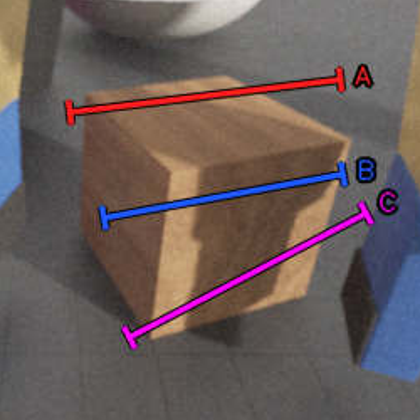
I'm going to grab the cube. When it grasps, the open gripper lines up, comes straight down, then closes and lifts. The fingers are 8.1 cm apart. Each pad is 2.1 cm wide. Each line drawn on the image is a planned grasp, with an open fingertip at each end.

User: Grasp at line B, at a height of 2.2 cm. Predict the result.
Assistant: It's held firmly, and lifts cleanly.
